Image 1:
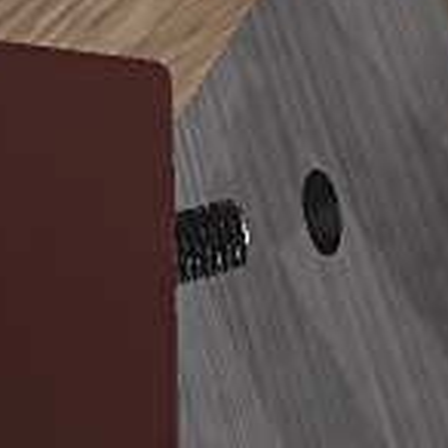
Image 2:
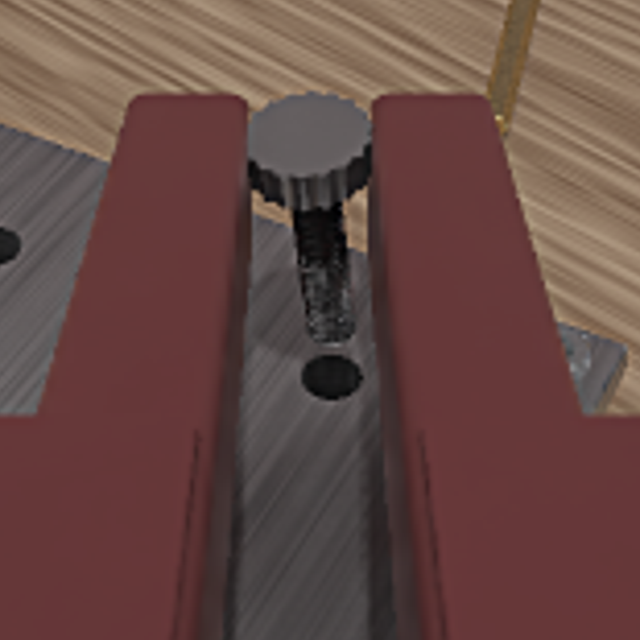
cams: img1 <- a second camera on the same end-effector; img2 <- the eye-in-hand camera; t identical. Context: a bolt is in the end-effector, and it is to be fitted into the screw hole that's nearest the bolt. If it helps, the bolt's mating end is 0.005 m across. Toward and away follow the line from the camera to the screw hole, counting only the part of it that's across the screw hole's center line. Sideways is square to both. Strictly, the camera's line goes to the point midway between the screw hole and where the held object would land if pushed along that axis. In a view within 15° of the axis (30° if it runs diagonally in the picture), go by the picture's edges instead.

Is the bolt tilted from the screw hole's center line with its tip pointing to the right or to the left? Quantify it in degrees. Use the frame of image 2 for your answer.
Right, 6 degrees

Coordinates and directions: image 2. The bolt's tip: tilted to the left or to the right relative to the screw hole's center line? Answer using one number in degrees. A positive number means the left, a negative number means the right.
-6

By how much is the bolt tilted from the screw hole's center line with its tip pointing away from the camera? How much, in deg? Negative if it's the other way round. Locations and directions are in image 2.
1

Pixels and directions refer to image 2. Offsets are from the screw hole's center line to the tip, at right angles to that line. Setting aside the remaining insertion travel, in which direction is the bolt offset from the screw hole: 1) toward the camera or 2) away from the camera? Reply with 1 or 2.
1

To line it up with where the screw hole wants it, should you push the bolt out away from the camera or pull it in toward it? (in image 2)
Push out
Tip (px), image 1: (238, 232)
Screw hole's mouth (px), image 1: (321, 212)
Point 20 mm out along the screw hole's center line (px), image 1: (75, 249)
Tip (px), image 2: (332, 329)
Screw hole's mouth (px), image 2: (331, 376)
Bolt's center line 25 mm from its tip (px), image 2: (307, 134)
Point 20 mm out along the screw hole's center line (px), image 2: (332, 227)
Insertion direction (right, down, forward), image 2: [0.00, 0.83, 0.56]
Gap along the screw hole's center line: 7.4 mm
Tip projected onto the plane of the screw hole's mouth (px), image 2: (331, 382)
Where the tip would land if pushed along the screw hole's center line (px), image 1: (326, 219)

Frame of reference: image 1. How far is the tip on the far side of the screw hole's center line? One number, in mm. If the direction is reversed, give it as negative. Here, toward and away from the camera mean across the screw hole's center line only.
-0.6

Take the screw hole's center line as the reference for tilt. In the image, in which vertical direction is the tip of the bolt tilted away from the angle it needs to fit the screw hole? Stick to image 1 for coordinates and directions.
Up

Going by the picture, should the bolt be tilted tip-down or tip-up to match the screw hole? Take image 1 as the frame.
tip-down
